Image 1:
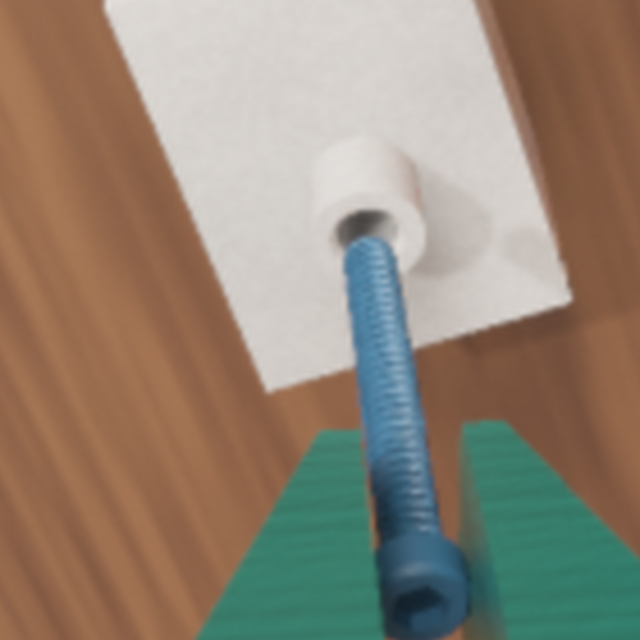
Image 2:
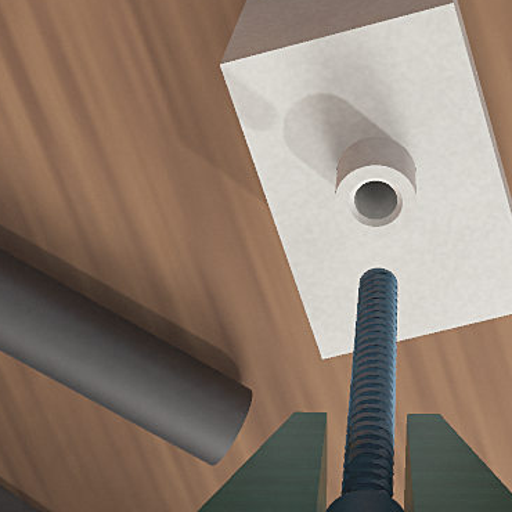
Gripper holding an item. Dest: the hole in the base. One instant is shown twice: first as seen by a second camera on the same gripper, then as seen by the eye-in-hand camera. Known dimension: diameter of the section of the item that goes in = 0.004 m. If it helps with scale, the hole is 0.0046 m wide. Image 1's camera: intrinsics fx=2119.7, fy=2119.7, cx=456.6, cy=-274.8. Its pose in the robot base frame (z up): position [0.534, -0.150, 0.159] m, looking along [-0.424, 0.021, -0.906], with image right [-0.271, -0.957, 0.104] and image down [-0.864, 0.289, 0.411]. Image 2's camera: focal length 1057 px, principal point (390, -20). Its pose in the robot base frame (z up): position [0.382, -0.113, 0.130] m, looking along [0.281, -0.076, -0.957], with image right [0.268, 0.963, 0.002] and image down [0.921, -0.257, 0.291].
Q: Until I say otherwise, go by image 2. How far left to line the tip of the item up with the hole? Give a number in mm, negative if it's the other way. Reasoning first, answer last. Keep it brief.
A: Leading end at (378, 283), hole at (375, 202)
Gap along the axis ≈ 8.0 mm
Pushed straight in, it lands at (379, 241)
Its miss has a component of 4.2 px right
Scale that way ≈ 9.42 px/mm
Offset = 4.2 / 9.42 = 0.4 mm
Answer: 0.4

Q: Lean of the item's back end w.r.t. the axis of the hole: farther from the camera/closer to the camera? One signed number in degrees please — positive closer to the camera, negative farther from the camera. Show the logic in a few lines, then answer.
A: If it were straight, the item would be seen about 33° from end-on
It's seen about 34° from end-on
Its back end leans 34 - 33 = 1° farther from the camera, so its leading end points closer to the camera
Answer: -1

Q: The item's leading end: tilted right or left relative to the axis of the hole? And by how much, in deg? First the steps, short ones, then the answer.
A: Leading end at (378, 283)
20 mm back along its center line: (370, 427)
If it were straight, that would be at (376, 422)
The difference has a component of 5.7 px left
At about 12.27 px/mm, that's 5.7 / 12.27 = 0.5 mm
Its back end leans asin(0.5 / 20) = 1° that way, so its leading end points right
Answer: 1° right

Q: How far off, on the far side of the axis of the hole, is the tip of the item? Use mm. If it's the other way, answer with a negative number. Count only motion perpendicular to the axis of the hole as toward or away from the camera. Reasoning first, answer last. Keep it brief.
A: Image 2: leading end at (378, 283), hole at (375, 202)
Image 1: leading end at (369, 258), hole at (368, 238)
Let g be the gap along the axis, d the offset away from image 2's camera, and s the offset to the right in image 2
s ≈ 0.4 mm
In image 2 it looks 7.8 mm out along the axis: 0.48 g + 0.88 d = 7.8
In image 1 it looks 1.3 mm out along the axis: 0.62 g - 0.78 d - 0.07 s = 1.3
Solving: g = 7.9 mm, d = 4.6 mm
Answer: 4.6
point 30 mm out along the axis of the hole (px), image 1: (399, 541)
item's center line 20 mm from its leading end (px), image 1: (397, 455)
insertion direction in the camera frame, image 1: [-0.10, -0.41, 0.91]
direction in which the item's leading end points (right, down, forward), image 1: [-0.13, -0.39, 0.91]
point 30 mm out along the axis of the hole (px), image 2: (371, 391)
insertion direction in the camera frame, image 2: [0.00, -0.29, 0.96]
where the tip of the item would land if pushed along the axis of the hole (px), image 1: (361, 189)

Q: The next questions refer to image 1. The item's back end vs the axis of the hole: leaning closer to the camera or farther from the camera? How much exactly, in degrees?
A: 1° closer
